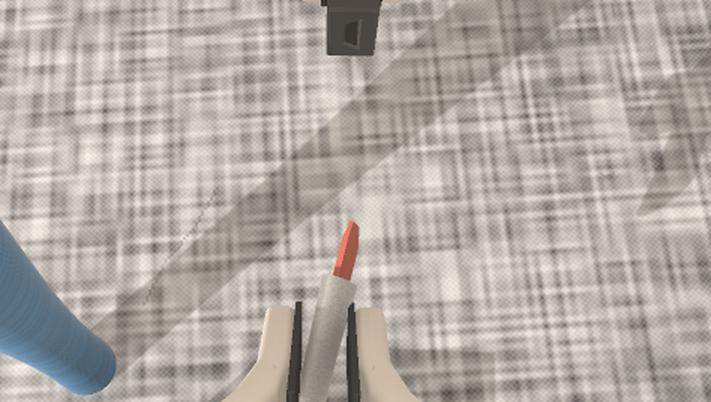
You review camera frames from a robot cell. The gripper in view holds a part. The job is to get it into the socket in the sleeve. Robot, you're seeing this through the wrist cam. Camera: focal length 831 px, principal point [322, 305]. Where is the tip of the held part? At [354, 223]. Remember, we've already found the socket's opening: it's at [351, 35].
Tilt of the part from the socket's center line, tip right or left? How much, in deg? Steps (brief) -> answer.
Tip at [354, 223]
20 mm back along its center line: [320, 357]
If it were straight, that would be at [352, 361]
The difference has a component of 32.1 px left
At about 7.0 px/mm, that's 32.1 / 7.0 = 4.6 mm
Its rear end leans asin(4.6 / 20) = 13° that way, so its tip points right
Answer: right, 13°
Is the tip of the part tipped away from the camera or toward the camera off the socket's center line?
toward
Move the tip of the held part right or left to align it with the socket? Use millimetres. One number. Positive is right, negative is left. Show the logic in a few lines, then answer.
Tip at [354, 223], socket at [351, 35]
Gap along the axis ≈ 28.4 mm
Pushed straight in, it lands at [356, 38]
Its miss has a component of 5.2 px right
Scale that way ≈ 6.69 px/mm
Offset = 5.2 / 6.69 = 0.8 mm
Answer: -0.8
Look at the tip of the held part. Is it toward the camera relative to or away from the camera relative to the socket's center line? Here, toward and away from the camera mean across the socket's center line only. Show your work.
Tip at [354, 223], socket at [351, 35]
Gap along the axis ≈ 28.4 mm
Pushed straight in, it lands at [356, 38]
Its miss has a component of 3.7 px away from the camera
Scale that way ≈ 3.07 px/mm
Offset = 3.7 / 3.07 = 1.2 mm
Answer: away
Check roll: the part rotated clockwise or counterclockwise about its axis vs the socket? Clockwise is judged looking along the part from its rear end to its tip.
counterclockwise
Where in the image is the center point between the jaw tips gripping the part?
[324, 331]
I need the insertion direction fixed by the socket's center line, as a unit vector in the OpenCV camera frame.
[0.02, -0.99, 0.14]
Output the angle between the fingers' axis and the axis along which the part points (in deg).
63°
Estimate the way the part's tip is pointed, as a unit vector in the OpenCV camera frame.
[0.24, -0.97, 0.08]
